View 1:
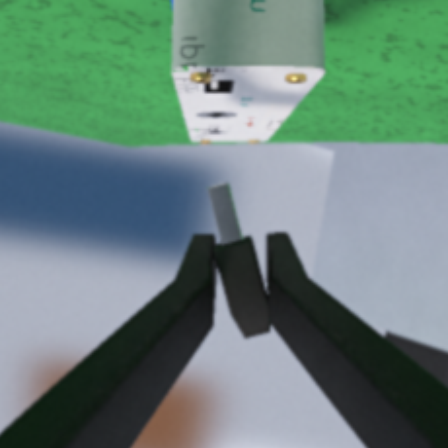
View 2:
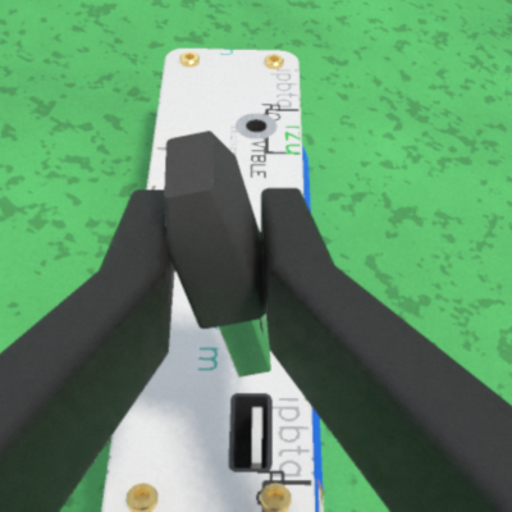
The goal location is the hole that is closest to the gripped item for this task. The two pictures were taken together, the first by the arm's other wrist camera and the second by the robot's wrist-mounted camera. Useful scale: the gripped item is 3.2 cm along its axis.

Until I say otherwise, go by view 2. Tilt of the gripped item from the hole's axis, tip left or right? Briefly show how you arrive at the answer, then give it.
Tip at (253, 339)
30 mm back along its center line: (193, 175)
If it were straight, that would be at (256, 168)
The difference has a component of 63.1 px left
At about 8.9 px/mm, that's 63.1 / 8.9 = 7.1 mm
Its rear end leans asin(7.1 / 30) = 14° that way, so its tip points right
Answer: right
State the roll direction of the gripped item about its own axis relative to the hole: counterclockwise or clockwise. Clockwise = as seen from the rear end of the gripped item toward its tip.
counterclockwise
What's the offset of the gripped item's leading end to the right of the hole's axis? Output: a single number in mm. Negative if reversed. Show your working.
Tip at (253, 339), hole at (250, 431)
Gap along the axis ≈ 21.1 mm
Pushed straight in, it lands at (251, 431)
Its miss has a component of 0.4 px right
Scale that way ≈ 6.77 px/mm
Offset = 0.4 / 6.77 = 0.1 mm
Answer: 0.1
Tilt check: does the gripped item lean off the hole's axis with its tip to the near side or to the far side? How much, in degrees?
1° to the far side
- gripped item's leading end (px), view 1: (218, 185)
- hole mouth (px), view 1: (218, 87)
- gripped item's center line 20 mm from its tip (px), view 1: (242, 277)
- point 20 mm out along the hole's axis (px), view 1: (218, 180)
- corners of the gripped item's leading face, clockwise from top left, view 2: (235, 308), (267, 302), (271, 372), (237, 378)
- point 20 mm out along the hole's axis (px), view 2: (252, 344)
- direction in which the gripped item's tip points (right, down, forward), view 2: [0.19, 0.71, 0.68]
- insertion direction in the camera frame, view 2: [-0.05, 0.74, 0.68]
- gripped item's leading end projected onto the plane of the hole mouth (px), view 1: (218, 87)
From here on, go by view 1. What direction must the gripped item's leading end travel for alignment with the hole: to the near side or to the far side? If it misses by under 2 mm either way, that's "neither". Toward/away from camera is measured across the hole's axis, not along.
neither
